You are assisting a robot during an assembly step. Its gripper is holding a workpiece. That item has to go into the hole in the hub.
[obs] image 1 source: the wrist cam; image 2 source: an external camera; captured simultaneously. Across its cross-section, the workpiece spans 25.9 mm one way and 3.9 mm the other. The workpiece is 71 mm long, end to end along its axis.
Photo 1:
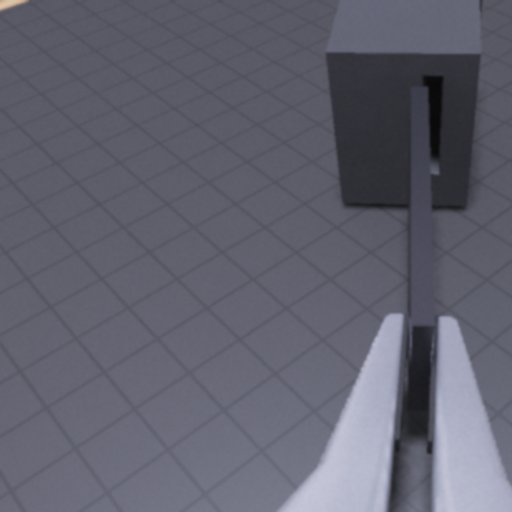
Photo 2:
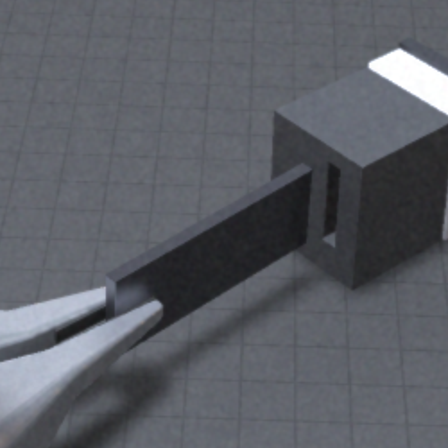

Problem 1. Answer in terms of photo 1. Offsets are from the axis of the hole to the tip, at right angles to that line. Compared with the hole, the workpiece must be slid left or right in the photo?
Right
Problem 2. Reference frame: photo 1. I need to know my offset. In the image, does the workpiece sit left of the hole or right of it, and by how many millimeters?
Left of it, 3.4 mm
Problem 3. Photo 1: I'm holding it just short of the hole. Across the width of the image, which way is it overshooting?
To the left.
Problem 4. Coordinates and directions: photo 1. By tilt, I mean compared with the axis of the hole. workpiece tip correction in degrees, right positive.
3
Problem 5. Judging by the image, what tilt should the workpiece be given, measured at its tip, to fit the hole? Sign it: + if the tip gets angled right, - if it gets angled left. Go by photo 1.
3°
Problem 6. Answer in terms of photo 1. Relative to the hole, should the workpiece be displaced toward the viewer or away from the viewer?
Away from the viewer
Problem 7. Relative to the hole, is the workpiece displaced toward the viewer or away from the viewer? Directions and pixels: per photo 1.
Toward the viewer
